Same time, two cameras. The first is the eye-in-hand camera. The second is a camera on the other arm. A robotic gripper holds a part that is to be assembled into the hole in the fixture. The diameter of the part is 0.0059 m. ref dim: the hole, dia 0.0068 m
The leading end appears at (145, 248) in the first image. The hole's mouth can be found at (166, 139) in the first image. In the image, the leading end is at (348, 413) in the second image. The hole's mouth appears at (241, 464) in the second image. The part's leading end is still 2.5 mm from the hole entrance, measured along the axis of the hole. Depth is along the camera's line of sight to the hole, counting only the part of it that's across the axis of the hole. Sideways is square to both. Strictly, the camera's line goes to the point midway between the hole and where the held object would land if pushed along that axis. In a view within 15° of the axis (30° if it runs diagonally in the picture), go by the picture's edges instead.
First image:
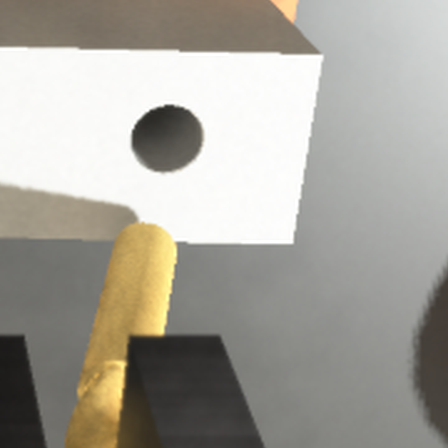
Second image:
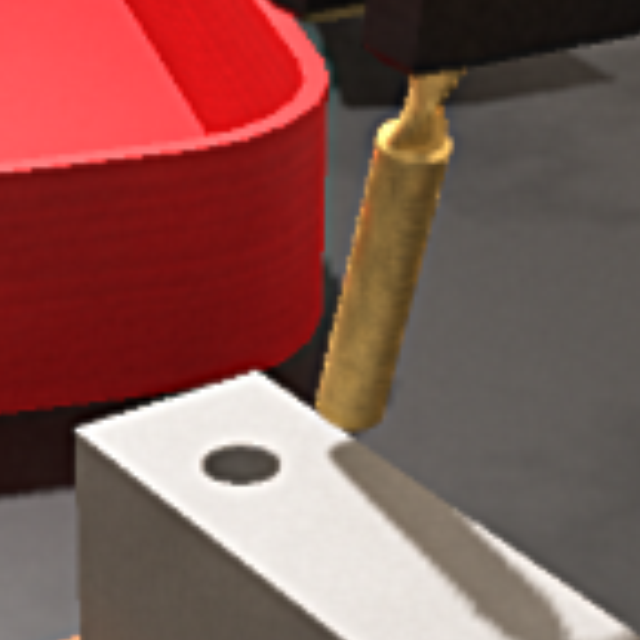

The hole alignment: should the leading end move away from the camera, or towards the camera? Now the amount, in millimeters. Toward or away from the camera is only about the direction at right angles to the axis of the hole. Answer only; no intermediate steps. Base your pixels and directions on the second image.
Towards, 5 mm
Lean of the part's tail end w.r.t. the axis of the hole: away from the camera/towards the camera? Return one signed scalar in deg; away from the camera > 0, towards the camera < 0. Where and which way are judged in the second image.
-13
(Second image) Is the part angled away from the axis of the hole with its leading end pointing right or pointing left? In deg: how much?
Left, 8°
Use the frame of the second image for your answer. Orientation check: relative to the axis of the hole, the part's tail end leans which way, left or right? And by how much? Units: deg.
Right, 8°
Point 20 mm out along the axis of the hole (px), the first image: (215, 226)
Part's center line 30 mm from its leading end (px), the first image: (113, 399)
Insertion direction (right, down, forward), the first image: [0.00, -0.41, 0.91]
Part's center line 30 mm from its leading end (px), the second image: (417, 131)
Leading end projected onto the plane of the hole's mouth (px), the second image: (348, 438)
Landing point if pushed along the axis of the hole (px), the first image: (140, 237)
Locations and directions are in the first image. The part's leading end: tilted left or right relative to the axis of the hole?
Right
